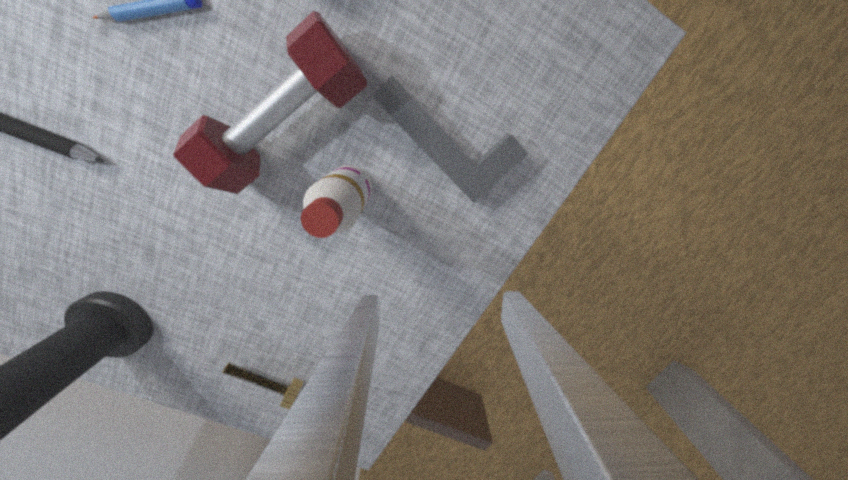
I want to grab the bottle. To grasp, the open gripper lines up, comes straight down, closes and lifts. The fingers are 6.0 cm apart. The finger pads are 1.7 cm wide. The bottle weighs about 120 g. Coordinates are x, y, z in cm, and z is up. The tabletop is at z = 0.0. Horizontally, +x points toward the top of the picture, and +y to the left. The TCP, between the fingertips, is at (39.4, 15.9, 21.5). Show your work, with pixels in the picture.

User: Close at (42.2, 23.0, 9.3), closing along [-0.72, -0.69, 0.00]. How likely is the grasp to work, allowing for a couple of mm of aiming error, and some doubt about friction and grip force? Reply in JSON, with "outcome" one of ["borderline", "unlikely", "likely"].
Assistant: Open fingertips: (314, 165) and (370, 218)
Their height above the table: 9.3 cm
Way in: clear.
The fingers overlap it by 2.6 cm from their tips.
They meet a corner or a slope.
That's too steep for friction to hold.
Answer: {"outcome": "unlikely"}
